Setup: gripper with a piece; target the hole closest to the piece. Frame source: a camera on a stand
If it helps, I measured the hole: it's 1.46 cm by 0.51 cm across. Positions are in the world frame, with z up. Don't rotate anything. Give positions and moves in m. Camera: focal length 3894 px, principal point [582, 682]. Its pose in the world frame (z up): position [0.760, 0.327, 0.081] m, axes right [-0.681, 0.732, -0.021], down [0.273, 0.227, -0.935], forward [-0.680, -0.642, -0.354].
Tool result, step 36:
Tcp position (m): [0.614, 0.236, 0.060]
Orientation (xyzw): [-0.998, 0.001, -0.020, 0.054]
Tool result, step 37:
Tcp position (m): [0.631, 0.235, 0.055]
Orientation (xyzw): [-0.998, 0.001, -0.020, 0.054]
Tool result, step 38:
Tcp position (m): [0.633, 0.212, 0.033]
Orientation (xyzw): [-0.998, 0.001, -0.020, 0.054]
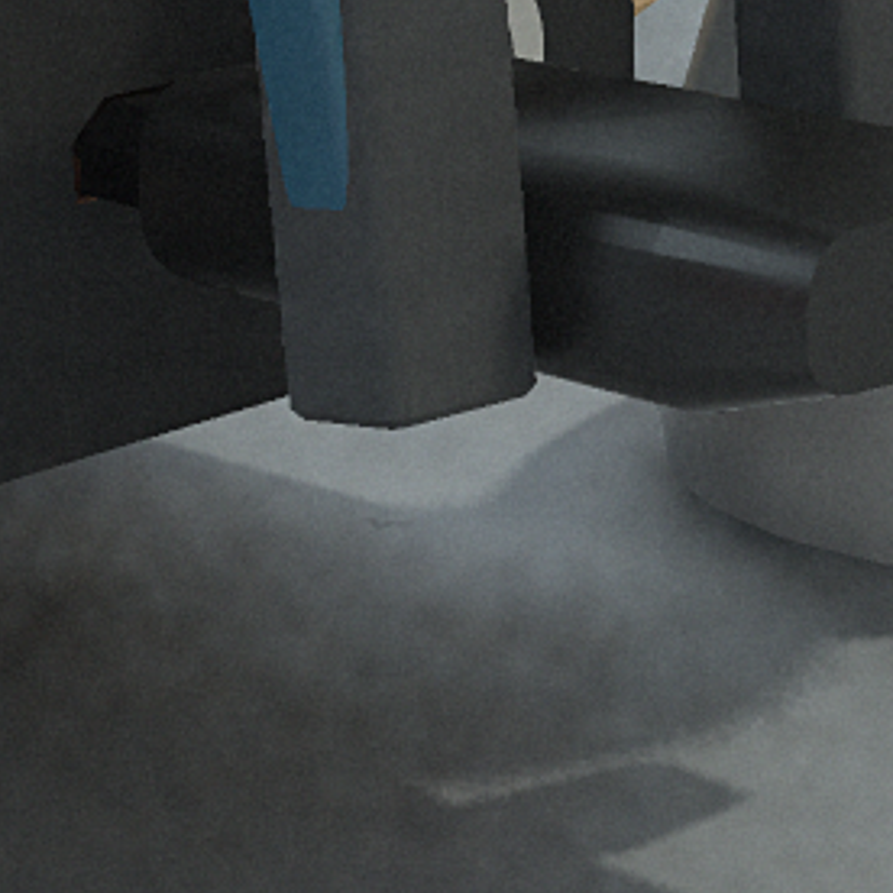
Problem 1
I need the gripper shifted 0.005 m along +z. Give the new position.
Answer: [0.633, 0.212, 0.038]

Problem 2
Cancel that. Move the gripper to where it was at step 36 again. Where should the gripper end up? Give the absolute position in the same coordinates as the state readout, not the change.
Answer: [0.614, 0.236, 0.060]

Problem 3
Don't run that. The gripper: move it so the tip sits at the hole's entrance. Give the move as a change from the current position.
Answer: [0.000, -0.001, 0.000]

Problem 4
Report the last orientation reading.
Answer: [-0.998, 0.001, -0.020, 0.054]
